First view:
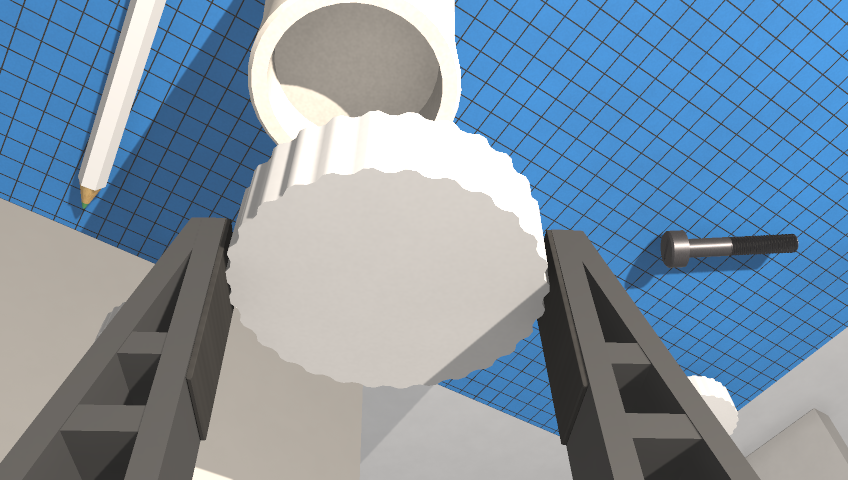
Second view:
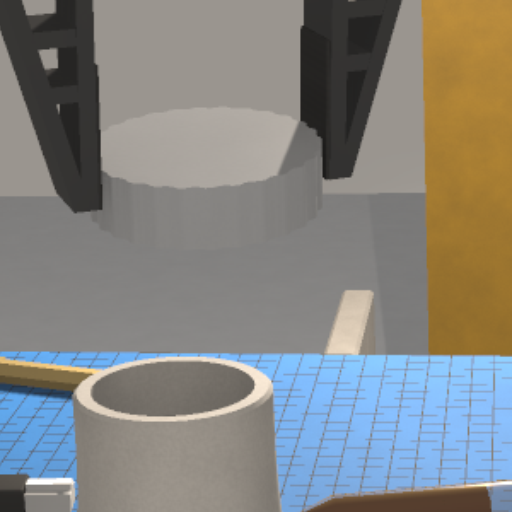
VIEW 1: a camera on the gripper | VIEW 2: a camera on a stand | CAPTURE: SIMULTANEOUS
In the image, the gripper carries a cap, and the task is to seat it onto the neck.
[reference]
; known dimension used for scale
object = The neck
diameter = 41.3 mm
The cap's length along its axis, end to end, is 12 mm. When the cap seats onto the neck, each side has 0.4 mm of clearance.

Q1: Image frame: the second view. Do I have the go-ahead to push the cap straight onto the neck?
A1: No. Swing the cap's rear end 8° away from the camera, pivoting on its leading end. Move the cap 8.6 mm left and 3.6 mm away from the camera. Then slide it straight on.
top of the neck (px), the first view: (355, 89)
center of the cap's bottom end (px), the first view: (391, 235)
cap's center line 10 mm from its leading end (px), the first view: (388, 282)
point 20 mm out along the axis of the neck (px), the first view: (351, 139)
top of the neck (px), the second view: (172, 387)
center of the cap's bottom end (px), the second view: (205, 204)
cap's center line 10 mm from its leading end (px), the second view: (203, 156)
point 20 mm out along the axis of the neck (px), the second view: (167, 293)
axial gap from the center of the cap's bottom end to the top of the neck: 39.2 mm
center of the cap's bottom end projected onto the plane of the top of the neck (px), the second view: (214, 391)
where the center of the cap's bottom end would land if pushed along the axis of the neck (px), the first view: (390, 119)
